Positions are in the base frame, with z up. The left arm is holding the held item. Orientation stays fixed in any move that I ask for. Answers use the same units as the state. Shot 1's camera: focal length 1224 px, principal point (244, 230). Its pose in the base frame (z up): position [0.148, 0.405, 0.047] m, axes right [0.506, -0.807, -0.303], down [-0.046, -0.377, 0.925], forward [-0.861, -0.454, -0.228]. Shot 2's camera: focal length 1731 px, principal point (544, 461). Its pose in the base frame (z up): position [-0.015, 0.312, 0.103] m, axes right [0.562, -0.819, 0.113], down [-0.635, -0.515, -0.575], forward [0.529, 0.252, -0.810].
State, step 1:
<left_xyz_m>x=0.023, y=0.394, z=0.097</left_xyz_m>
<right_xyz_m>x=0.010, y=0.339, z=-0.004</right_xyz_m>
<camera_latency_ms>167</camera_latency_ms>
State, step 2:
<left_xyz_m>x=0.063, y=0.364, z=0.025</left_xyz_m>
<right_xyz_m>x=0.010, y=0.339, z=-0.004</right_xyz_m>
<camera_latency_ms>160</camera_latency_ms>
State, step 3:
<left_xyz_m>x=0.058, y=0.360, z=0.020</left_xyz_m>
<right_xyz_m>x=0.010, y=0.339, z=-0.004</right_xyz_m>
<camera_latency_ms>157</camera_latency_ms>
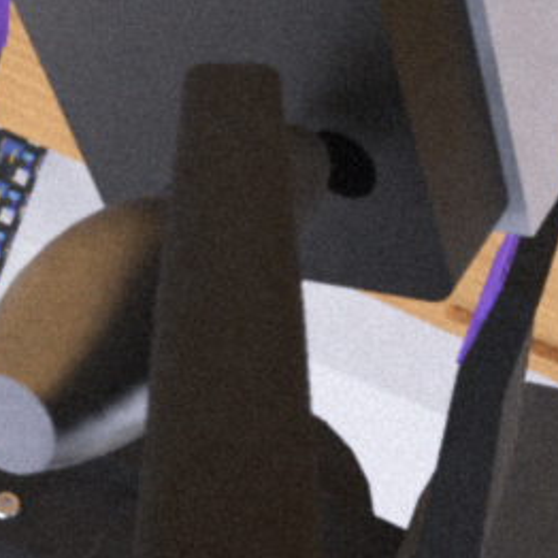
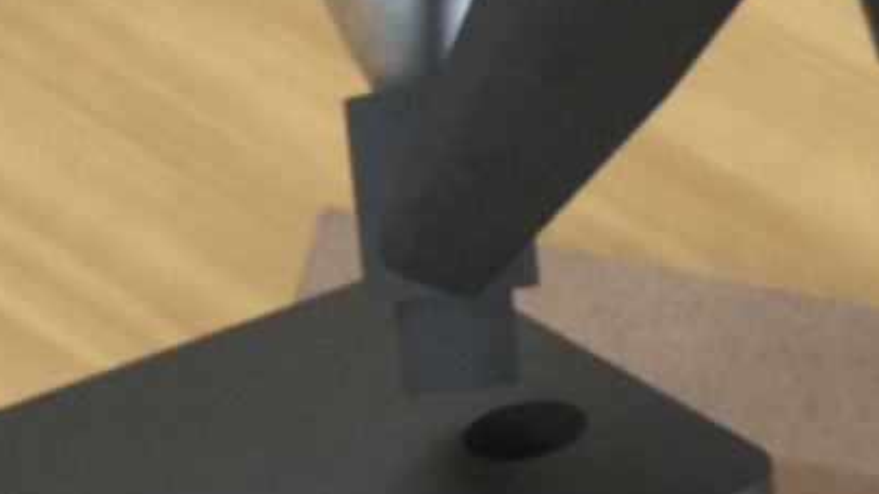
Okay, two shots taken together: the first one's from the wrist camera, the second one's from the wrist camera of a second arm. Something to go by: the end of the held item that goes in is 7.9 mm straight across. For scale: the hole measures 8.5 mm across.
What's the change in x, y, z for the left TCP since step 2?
x=-0.005, y=-0.004, z=-0.005
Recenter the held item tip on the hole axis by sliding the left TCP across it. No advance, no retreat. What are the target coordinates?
x=0.059, y=0.357, z=0.021
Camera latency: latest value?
157 ms
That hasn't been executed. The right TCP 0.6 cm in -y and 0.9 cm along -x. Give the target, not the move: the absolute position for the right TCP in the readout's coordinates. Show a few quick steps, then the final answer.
Now at x=0.010, y=0.339, z=-0.004
Move by x=-0.009, y=-0.006, z=0.000
x: 0.010 - 0.009 = 0.001
y: 0.339 - 0.006 = 0.333
z: -0.004 + 0.000 = -0.004
Final answer: x=0.001, y=0.333, z=-0.004
